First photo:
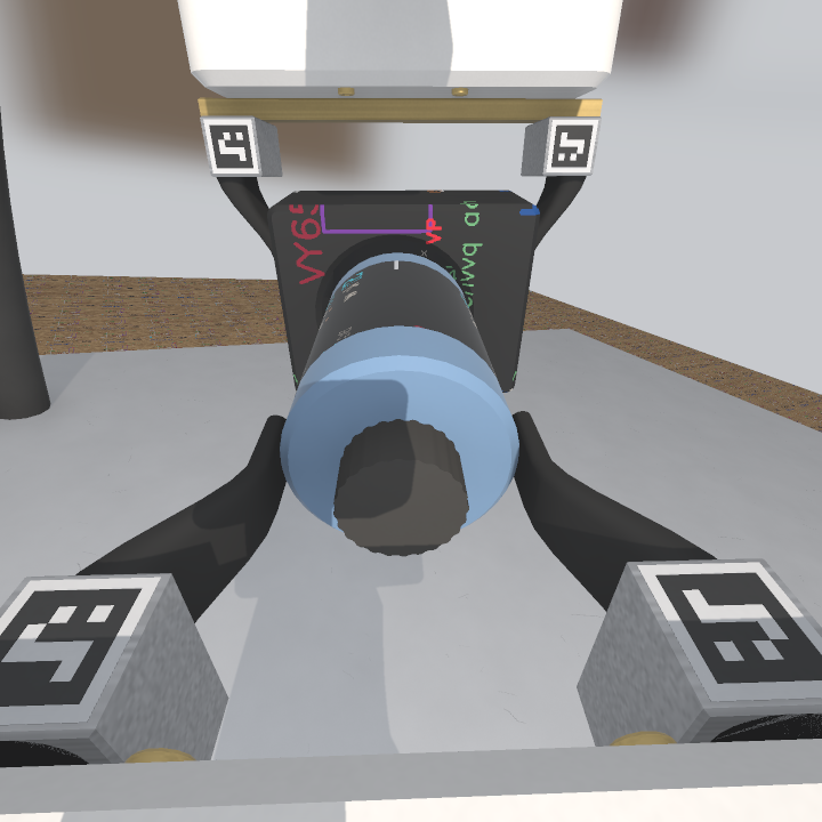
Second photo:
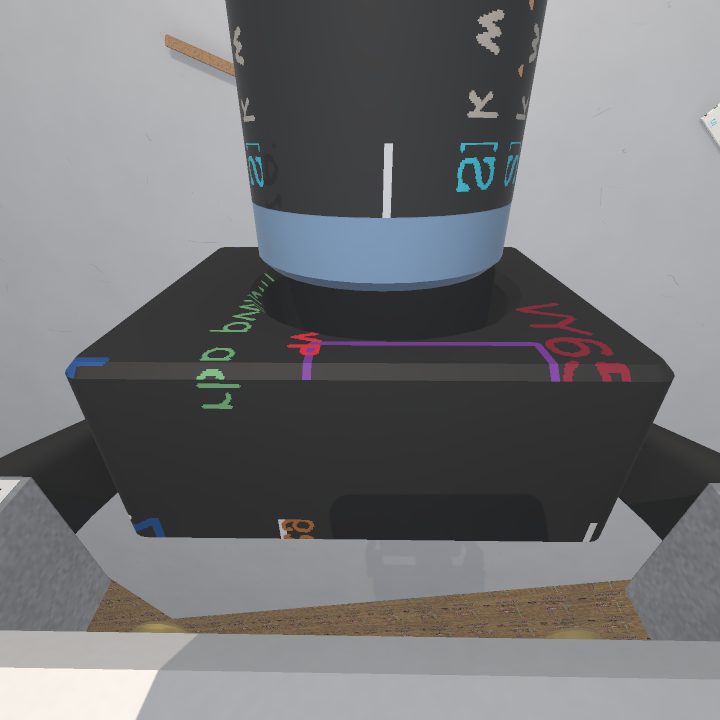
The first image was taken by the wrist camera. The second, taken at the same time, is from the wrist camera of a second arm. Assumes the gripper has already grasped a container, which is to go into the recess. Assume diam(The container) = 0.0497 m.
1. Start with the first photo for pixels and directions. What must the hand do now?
It's lined up and straight, so push it straight in.
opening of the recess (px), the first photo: (395, 317)
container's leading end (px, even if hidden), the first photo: (398, 323)
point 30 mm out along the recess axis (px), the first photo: (395, 353)
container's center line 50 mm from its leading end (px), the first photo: (399, 397)
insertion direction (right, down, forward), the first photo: [-0.03, -0.54, 0.84]
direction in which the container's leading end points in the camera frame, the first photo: [-0.03, -0.54, 0.84]
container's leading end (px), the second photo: (378, 254)
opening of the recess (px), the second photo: (383, 281)
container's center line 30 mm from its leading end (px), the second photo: (382, 83)
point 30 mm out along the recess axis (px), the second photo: (387, 123)
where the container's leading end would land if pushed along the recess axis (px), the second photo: (378, 281)
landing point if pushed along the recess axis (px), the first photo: (398, 317)

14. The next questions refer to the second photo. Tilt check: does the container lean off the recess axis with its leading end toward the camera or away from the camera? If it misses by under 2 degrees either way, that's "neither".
neither
